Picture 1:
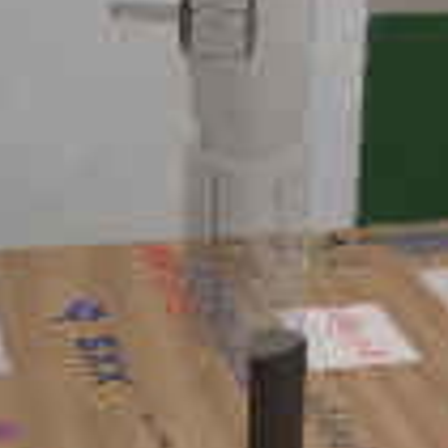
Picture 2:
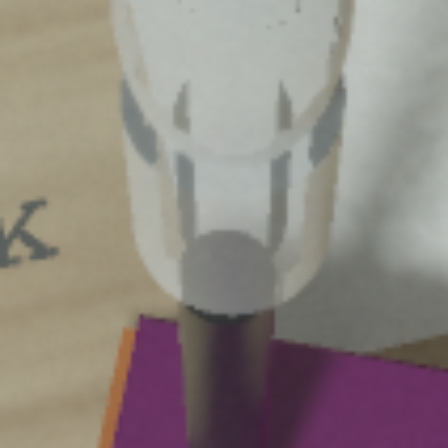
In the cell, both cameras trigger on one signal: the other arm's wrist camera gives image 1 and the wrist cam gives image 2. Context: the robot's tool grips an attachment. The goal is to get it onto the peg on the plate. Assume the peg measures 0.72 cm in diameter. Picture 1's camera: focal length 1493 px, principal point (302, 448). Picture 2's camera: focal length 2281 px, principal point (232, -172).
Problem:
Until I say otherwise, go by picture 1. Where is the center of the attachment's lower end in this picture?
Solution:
(244, 334)

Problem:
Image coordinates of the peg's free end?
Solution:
(278, 339)

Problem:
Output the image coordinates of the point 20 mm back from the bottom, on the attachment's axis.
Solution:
(247, 176)

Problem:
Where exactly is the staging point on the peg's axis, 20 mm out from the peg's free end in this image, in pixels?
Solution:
(283, 182)

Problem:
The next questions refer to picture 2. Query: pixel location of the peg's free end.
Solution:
(226, 276)

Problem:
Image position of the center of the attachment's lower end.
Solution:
(232, 220)

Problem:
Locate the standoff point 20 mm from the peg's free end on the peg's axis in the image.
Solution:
(225, 176)

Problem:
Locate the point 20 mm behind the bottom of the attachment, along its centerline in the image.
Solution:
(232, 114)

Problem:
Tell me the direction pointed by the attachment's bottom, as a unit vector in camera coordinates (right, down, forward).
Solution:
[0.00, 0.50, 0.87]

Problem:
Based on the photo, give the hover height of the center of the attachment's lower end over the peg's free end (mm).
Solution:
0 mm

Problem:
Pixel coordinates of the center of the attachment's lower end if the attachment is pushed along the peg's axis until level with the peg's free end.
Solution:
(232, 222)

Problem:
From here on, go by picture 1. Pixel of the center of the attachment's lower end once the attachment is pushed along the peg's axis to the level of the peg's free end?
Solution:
(244, 337)

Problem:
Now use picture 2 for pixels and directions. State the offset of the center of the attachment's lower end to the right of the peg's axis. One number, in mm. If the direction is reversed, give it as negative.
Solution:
0

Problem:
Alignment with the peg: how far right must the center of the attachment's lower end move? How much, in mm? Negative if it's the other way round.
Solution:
0

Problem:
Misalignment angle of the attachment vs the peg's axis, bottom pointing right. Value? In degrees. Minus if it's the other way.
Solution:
0

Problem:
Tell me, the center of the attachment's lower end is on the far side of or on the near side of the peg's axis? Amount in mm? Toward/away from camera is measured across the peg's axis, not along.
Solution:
Far side, 4 mm

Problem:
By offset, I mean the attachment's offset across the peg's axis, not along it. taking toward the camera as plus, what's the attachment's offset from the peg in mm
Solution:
-4 mm
